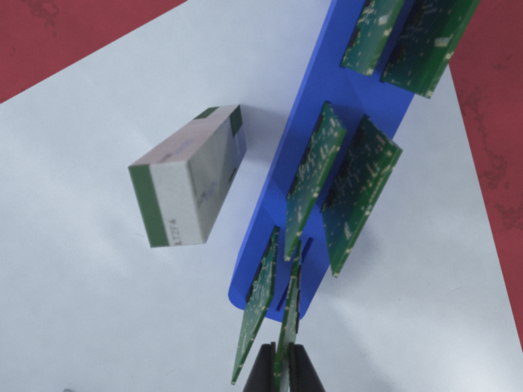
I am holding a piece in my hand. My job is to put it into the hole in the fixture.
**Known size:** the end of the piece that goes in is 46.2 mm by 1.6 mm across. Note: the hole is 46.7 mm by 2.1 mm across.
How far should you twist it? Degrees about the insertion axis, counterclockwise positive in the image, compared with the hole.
-19
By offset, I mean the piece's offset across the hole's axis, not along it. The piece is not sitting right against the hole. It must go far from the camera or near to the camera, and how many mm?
Far from the camera, by 8.8 mm.
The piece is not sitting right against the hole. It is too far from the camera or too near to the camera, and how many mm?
Too near to the camera, by 8.8 mm.
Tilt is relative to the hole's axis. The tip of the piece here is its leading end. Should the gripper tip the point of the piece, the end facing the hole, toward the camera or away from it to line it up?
Away from it
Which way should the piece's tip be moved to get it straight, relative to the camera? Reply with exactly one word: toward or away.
away
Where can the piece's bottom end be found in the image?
(298, 279)
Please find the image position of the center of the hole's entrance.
(293, 276)
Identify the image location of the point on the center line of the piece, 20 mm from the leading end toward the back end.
(292, 315)
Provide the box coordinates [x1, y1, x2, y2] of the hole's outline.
[275, 237, 313, 311]
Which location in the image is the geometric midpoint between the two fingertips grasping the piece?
(282, 354)
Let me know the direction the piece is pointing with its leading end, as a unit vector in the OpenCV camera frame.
[0.20, -0.52, 0.83]
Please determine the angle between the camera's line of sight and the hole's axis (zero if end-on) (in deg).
35
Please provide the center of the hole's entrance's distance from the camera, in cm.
18.4 cm
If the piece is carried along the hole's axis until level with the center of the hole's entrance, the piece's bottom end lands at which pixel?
(298, 261)
